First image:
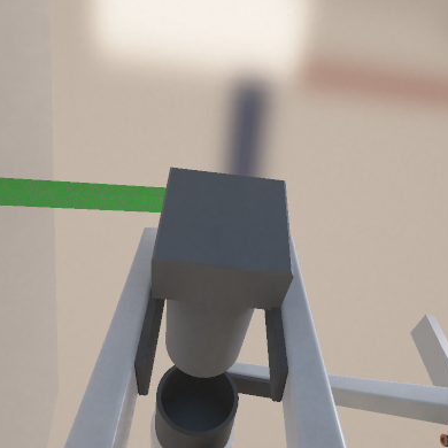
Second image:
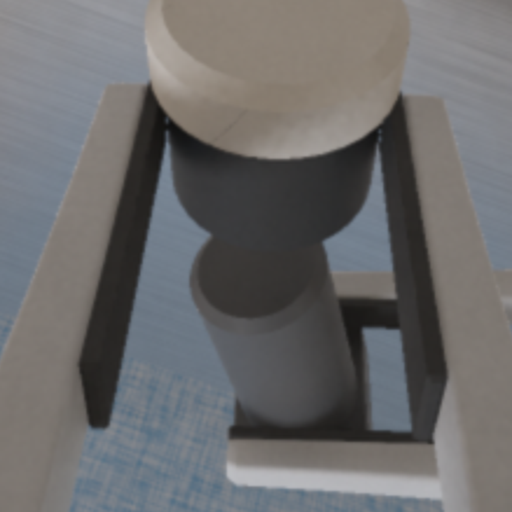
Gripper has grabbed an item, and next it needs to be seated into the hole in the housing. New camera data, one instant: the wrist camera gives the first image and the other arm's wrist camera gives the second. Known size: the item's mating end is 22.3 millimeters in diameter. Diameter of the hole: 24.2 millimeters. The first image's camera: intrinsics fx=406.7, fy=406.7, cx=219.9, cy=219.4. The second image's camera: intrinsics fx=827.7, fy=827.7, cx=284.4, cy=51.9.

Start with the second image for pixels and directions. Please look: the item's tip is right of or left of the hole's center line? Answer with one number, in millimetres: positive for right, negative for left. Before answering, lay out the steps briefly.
Tip at [256, 263], hole at [272, 166]
Gap along the axis ≈ 24.7 mm
Pushed straight in, it lands at [258, 162]
Its miss has a component of 13.8 px left
Scale that way ≈ 7.34 px/mm
Offset = 13.8 / 7.34 = 1.9 mm
Final answer: -1.9
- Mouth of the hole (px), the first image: [197, 394]
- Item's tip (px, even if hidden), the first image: [203, 342]
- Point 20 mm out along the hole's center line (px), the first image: [203, 357]
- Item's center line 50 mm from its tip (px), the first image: [222, 234]
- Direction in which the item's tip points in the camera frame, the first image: [-0.11, 0.67, 0.74]
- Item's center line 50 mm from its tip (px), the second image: [304, 405]
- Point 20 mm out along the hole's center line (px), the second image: [268, 250]
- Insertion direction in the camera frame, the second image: [0.04, -0.73, -0.68]
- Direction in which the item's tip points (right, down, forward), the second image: [-0.17, -0.73, -0.66]
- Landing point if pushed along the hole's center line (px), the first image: [196, 389]
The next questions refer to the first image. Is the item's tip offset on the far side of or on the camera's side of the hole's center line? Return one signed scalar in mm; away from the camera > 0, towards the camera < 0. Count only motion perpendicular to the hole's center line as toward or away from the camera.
1.8
